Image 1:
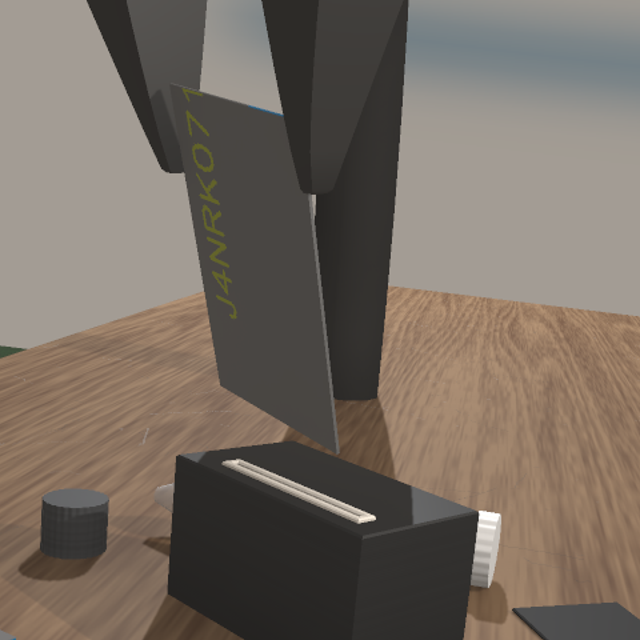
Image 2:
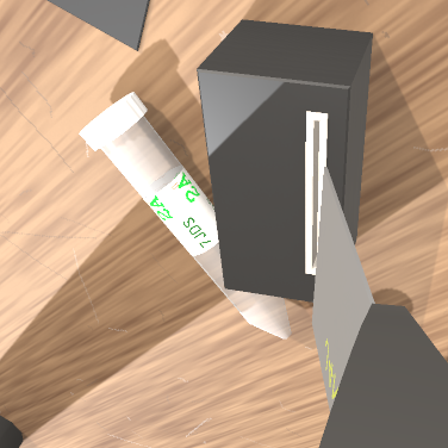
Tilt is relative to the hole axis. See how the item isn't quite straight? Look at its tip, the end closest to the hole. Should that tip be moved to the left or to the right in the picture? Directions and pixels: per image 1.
Left
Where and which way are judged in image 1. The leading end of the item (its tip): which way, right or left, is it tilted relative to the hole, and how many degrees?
Right, 11°
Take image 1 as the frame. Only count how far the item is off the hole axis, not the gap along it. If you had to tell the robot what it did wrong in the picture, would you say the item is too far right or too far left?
I'd say it's too far left.
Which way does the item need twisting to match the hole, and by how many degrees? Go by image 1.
Counterclockwise, 3°
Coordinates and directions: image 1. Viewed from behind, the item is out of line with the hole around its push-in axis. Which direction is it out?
Clockwise
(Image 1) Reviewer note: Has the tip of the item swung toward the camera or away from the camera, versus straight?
The tip has swung 17° away from the camera.
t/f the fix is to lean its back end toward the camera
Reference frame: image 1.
false
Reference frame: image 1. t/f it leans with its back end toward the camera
true
